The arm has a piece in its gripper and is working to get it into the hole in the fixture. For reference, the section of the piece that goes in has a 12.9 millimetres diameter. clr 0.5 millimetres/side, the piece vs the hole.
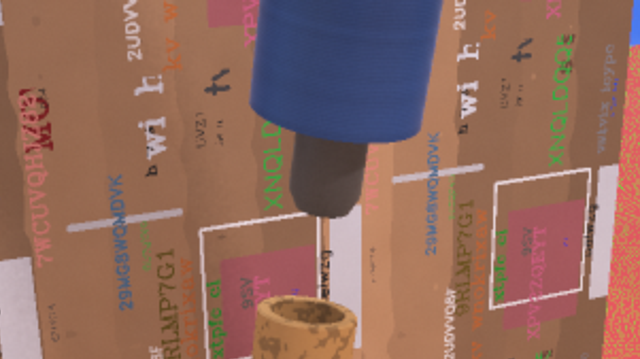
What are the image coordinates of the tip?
(322, 207)

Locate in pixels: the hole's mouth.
(307, 311)

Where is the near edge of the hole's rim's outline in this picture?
(306, 322)

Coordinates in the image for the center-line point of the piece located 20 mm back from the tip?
(338, 95)

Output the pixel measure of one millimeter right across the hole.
5.4

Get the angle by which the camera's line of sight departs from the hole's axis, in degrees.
73

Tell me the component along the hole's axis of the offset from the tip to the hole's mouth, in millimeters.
19.8

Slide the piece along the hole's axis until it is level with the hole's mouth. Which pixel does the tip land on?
(309, 314)

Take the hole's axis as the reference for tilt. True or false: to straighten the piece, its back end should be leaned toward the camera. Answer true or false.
false

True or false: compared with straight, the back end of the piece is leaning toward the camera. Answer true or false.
true
